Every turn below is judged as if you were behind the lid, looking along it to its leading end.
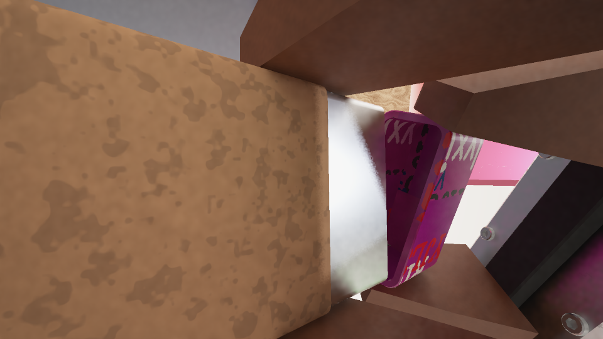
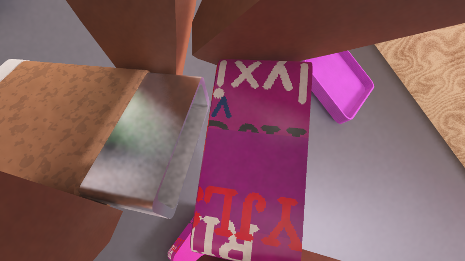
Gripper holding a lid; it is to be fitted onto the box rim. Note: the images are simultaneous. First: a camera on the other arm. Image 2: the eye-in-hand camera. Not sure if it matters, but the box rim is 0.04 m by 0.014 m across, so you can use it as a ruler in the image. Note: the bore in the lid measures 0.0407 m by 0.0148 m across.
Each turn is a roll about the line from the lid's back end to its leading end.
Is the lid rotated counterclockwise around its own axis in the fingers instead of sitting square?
no
